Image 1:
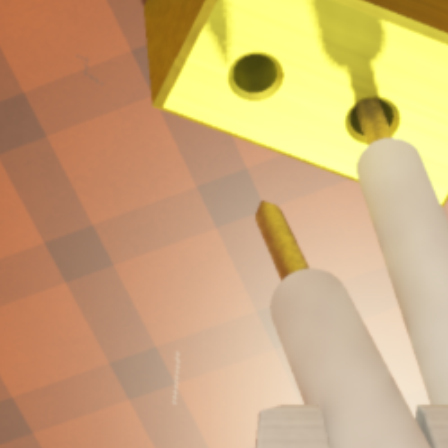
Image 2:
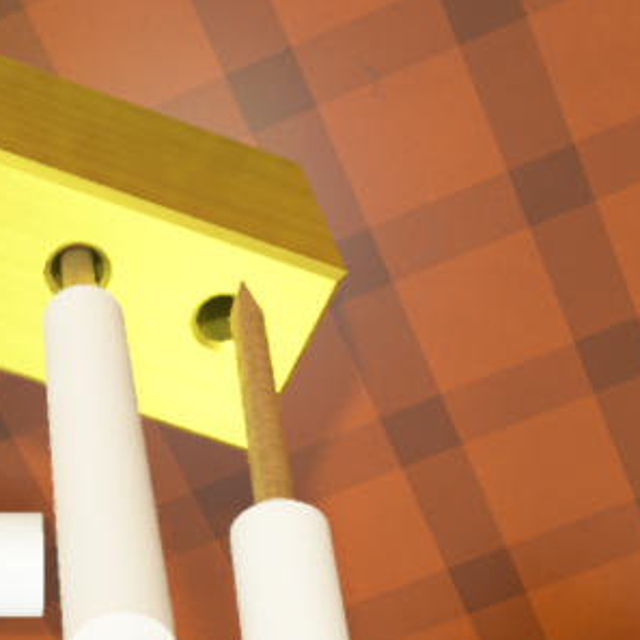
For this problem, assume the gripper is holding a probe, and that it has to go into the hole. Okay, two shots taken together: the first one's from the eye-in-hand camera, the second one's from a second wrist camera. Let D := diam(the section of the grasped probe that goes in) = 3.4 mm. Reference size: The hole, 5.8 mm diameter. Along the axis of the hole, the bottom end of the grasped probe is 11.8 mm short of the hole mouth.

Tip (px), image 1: (262, 202)
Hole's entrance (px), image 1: (255, 76)
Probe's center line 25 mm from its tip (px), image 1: (299, 283)
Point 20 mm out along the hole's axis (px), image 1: (275, 162)
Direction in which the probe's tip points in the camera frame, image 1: [-0.03, -0.13, 0.99]
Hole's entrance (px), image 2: (223, 322)
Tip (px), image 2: (242, 281)
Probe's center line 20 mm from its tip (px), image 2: (265, 435)
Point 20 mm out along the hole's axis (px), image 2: (251, 424)
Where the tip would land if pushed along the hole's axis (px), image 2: (225, 229)
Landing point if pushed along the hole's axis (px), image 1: (252, 150)

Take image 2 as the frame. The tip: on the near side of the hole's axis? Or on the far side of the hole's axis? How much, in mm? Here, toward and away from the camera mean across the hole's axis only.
Near side, 10.6 mm

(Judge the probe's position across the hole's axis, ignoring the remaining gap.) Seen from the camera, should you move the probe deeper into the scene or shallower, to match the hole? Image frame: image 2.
Deeper

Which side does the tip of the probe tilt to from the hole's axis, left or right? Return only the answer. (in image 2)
Right

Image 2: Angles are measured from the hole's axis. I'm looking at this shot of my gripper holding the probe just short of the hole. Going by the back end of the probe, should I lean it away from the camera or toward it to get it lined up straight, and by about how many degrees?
Toward the camera, 14°

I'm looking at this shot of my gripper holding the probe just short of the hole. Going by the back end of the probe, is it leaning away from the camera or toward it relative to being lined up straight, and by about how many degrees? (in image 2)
Away from the camera, 14°

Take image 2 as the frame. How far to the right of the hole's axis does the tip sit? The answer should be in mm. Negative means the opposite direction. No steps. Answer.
2.9

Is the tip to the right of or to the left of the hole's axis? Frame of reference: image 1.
Left

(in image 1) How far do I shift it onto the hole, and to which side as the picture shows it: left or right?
2.5 mm to the right
